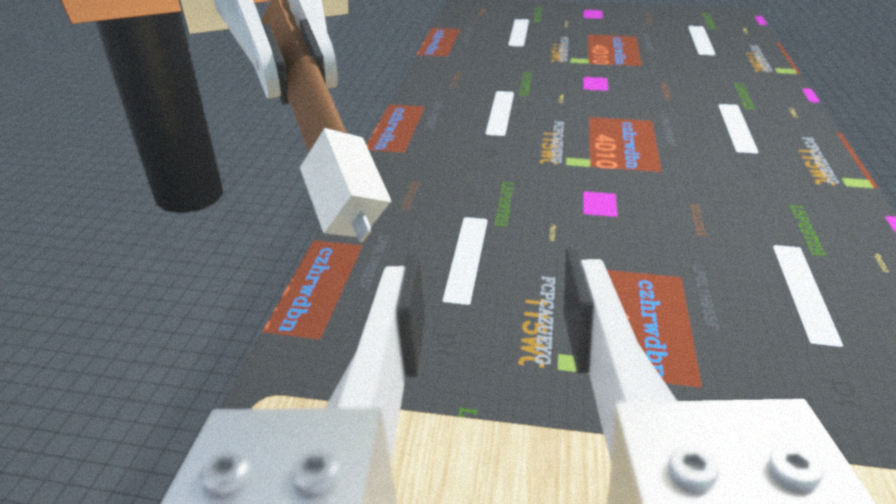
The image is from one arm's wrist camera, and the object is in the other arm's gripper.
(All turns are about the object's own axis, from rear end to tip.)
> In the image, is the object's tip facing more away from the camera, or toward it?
toward
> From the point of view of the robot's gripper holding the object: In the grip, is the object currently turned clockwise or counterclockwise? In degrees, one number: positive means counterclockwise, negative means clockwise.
+31
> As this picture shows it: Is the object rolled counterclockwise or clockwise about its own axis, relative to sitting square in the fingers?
clockwise
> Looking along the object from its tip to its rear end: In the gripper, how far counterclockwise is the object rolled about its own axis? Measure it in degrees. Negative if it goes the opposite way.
-31
